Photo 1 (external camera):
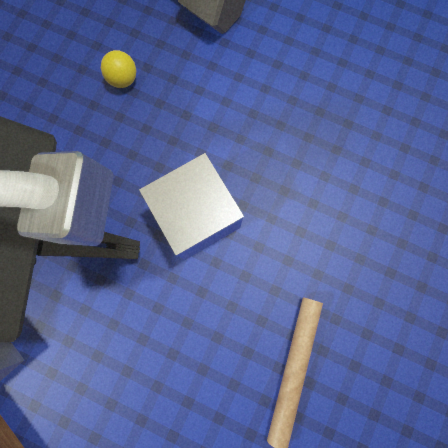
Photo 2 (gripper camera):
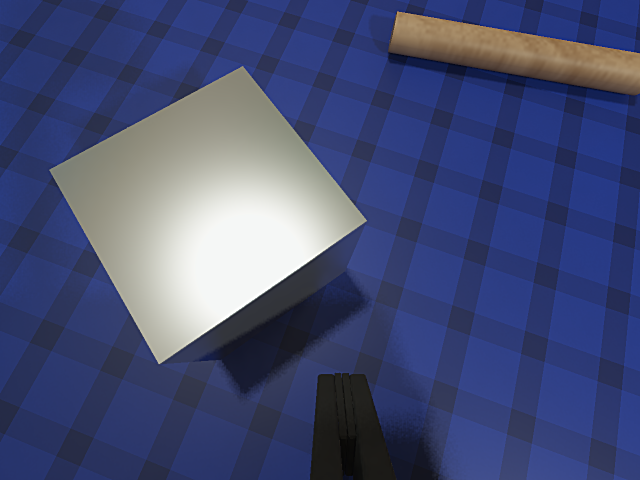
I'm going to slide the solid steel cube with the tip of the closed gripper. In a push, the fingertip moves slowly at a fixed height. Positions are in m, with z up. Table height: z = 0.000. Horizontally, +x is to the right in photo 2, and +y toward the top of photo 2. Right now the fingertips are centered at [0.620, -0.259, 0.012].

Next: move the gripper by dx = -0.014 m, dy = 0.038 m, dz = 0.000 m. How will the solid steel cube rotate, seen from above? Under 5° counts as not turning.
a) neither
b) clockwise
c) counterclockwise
c
